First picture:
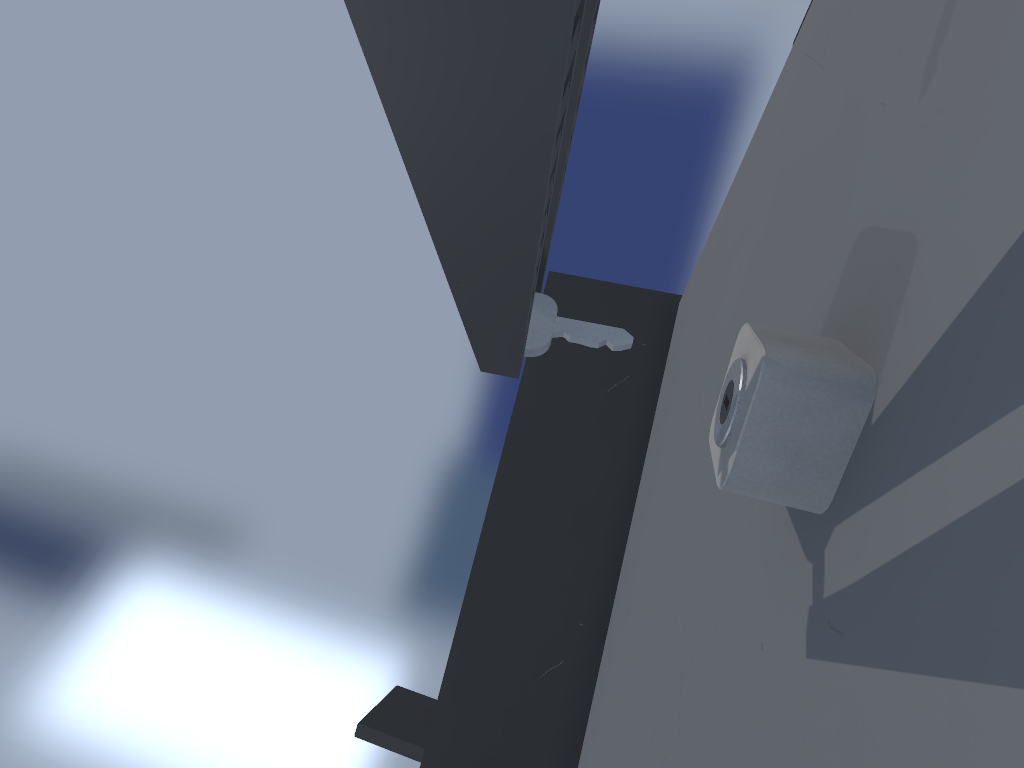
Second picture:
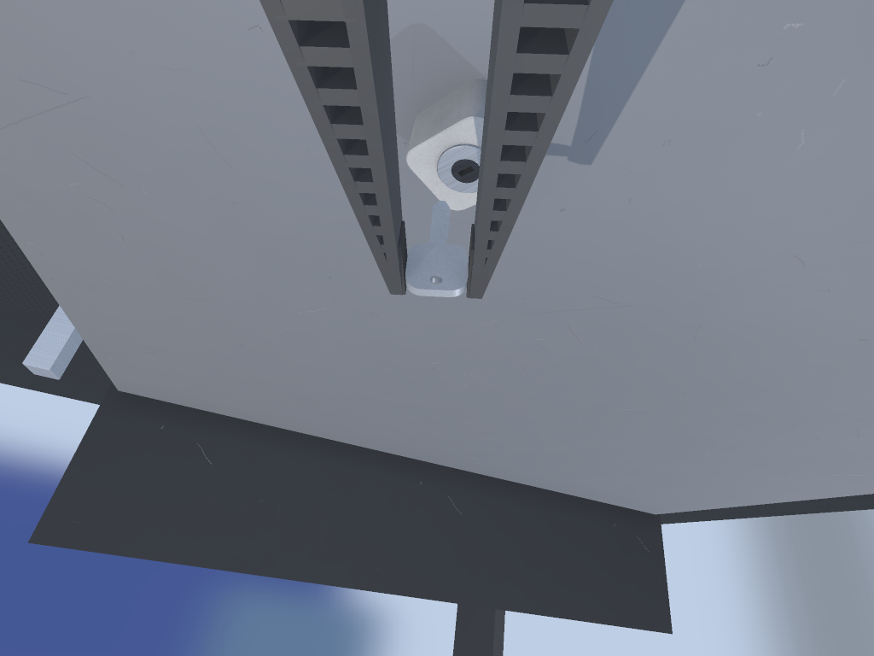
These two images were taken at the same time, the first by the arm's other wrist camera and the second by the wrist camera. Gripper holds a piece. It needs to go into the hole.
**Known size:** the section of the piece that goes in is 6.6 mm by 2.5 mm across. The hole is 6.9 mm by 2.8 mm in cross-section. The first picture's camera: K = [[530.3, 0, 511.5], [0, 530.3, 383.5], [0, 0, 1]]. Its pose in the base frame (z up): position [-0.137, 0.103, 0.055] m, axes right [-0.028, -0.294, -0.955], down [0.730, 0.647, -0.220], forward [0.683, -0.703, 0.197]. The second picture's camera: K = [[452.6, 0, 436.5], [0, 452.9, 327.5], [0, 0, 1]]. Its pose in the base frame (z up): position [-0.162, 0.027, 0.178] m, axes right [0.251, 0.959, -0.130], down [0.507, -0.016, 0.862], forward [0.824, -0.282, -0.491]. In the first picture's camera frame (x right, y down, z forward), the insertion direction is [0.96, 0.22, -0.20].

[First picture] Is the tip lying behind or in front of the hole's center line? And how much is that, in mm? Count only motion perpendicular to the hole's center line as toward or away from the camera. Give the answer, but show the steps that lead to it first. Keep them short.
The first picture: tip at (632, 342), hole at (726, 402)
The second picture: tip at (442, 203), hole at (466, 171)
Let g be the gap along the axis, d the offset away from the first picture's camera, and s the offset downward in the first picture
s ≈ -10.6 mm
In the first picture it looks 27.3 mm out along the axis: 0.98 g + 0.18 d + 0.01 s = 27.3
In the second picture it looks -7.1 mm across the axis (right is positive): -0.54 d + 0.84 s = -7.1
Solving: g = 28.6 mm, d = -3.3 mm
So: in front, 3.3 mm

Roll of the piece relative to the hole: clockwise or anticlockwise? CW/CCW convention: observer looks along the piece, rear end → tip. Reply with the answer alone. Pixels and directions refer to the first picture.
clockwise

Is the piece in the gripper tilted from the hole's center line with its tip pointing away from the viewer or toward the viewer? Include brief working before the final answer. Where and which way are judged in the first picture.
Tip at (632, 342)
20 mm back along its center line: (561, 329)
If it were straight, that would be at (562, 328)
The difference has a component of 0.9 px toward the viewer
At about 0.47 px/mm, that's 0.9 / 0.47 = 1.9 mm
Its rear end leans asin(1.9 / 20) = 5° that way, so its tip points away from the viewer
So: away
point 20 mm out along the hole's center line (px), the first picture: (653, 386)
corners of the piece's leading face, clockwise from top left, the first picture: (633, 337), (632, 342), (630, 348), (631, 342)
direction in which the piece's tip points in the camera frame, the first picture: [0.97, 0.20, -0.10]
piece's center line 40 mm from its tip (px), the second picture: (435, 286)
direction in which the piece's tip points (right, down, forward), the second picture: [0.06, -0.83, 0.55]
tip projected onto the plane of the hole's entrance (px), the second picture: (451, 152)
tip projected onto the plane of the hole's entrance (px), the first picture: (738, 364)
